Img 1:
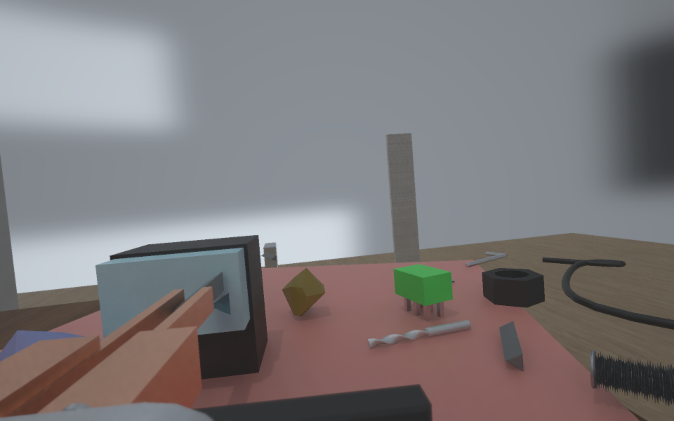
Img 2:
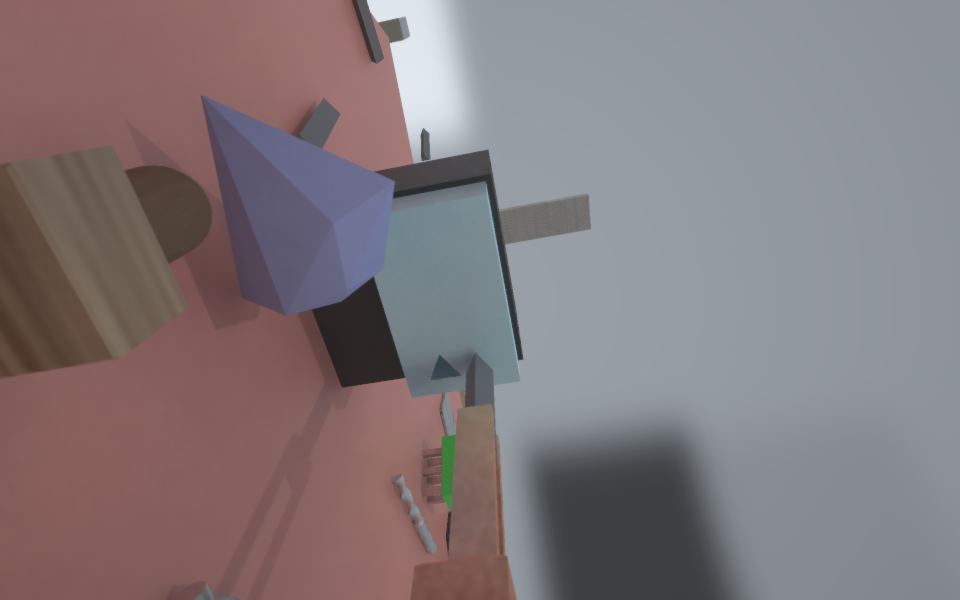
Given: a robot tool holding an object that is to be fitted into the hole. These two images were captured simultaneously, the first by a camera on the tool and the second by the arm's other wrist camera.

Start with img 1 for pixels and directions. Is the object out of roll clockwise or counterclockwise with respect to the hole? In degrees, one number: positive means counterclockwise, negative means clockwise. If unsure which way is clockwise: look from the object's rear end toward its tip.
-1
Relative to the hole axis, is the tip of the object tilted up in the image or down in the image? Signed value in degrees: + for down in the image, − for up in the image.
0
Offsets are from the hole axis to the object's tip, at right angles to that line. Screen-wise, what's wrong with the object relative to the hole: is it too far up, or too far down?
It's too far up on the screen.
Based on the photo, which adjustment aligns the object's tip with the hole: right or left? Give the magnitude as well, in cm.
right, 0.20 cm
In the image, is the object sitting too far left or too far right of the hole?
Left
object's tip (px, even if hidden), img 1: (217, 281)
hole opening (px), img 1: (222, 304)
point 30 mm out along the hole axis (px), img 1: (205, 327)
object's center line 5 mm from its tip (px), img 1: (215, 283)
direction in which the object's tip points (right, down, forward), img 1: [-0.08, -0.04, 1.00]
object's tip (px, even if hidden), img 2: (478, 364)
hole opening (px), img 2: (443, 370)
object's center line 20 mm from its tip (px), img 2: (478, 402)
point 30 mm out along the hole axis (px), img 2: (436, 430)
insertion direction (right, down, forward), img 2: [0.00, -0.45, 0.89]
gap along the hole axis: 0.13 cm
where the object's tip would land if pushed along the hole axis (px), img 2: (478, 362)
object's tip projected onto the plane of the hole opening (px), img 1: (218, 280)
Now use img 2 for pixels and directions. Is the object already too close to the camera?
Yes
